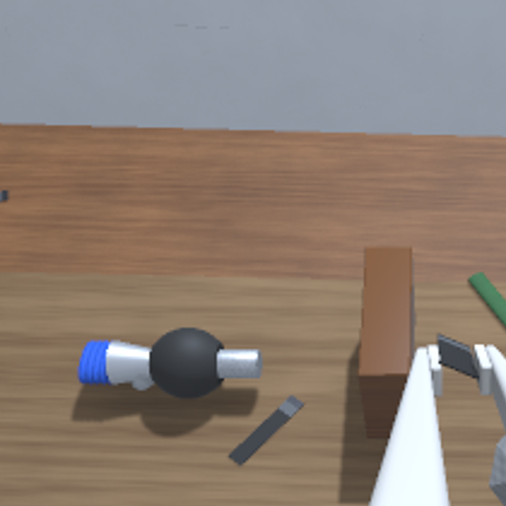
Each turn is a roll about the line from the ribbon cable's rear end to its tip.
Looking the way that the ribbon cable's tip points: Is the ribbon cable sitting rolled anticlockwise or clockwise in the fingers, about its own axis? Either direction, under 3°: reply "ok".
Clockwise
